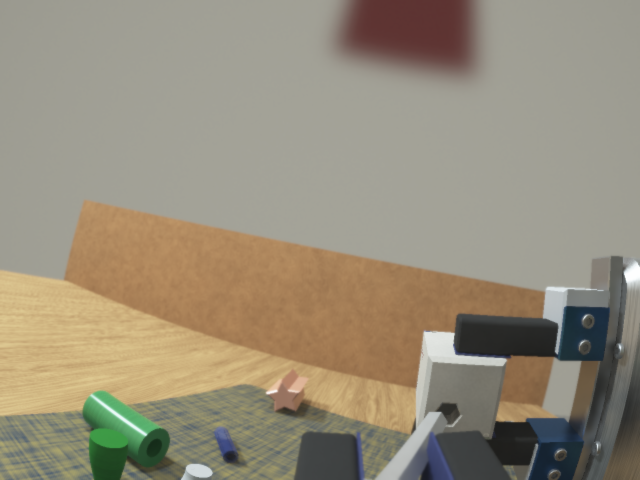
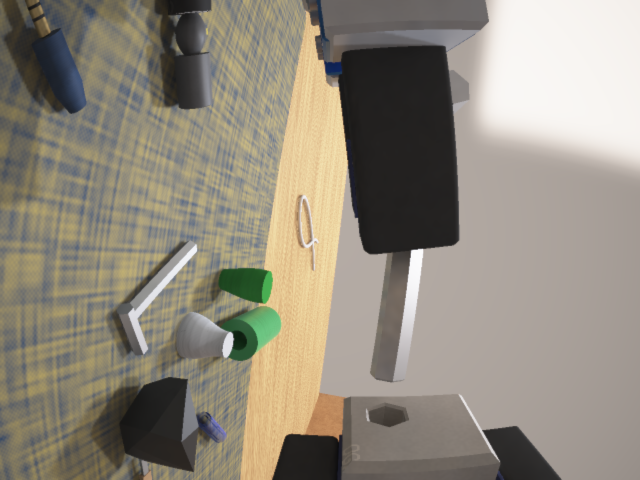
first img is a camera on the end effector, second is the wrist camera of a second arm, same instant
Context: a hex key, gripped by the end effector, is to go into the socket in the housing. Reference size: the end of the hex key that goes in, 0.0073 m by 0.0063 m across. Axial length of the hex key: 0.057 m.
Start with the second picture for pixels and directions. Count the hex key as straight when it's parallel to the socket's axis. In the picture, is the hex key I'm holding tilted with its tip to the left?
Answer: Yes
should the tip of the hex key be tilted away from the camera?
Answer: yes
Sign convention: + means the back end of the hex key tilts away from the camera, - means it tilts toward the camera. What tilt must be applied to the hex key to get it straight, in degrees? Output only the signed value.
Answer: -14
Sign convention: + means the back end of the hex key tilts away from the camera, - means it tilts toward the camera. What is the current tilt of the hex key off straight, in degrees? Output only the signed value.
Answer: +14
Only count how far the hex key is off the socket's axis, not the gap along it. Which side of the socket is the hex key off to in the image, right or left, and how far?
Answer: Left, 0.7 mm
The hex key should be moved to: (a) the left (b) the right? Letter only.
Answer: b
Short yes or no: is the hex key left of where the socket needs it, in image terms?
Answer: Yes
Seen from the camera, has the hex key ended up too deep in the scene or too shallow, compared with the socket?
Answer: Too deep
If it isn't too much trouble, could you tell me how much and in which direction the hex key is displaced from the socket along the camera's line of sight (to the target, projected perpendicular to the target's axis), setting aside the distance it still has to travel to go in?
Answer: 4.0 mm away from the camera
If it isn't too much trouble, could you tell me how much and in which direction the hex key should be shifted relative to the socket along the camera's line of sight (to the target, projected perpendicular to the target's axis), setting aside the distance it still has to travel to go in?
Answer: 4.0 mm toward the camera
